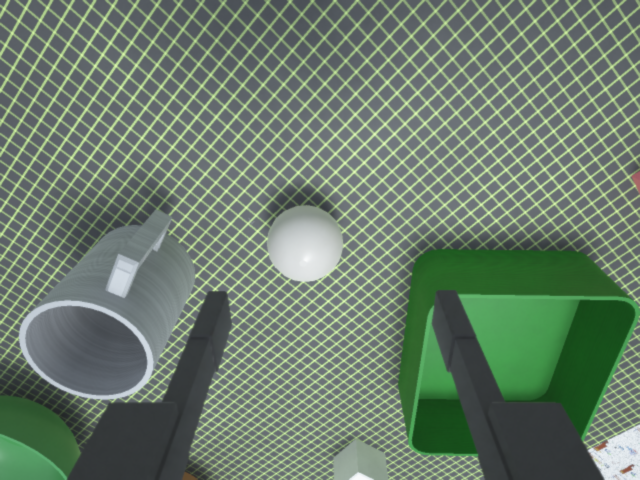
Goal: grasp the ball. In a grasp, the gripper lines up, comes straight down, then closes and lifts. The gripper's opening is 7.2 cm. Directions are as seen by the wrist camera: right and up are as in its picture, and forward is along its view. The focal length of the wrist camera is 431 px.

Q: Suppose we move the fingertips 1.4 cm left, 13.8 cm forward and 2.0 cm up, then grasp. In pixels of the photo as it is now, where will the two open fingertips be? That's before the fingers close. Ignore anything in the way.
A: [252, 246] and [358, 245]

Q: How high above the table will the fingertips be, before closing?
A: 3.3 cm

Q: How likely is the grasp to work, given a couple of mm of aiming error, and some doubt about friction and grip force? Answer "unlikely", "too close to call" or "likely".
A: too close to call
